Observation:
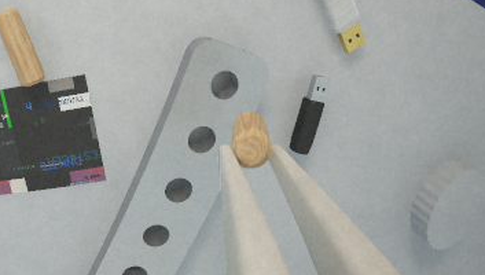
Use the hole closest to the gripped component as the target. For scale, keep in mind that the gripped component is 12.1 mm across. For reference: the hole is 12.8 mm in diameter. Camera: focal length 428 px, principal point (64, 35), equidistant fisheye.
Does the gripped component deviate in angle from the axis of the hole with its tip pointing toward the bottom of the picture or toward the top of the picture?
down

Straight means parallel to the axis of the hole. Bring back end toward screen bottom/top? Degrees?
Toward screen bottom, 6°

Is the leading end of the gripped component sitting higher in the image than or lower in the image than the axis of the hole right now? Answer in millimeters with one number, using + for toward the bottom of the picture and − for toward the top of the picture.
+8

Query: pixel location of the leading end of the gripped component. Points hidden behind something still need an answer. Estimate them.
(249, 126)

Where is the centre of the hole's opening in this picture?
(224, 85)

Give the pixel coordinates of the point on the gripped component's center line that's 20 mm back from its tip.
(250, 138)

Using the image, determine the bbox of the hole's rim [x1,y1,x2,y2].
[210, 70, 238, 99]

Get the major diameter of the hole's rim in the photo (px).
30

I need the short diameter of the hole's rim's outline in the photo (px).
27

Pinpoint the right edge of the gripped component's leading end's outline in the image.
(260, 127)

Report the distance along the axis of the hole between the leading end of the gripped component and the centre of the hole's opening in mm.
34 mm

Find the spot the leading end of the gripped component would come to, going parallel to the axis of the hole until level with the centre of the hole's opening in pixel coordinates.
(225, 104)

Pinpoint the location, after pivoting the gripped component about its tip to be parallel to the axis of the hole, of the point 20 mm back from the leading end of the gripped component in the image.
(268, 145)
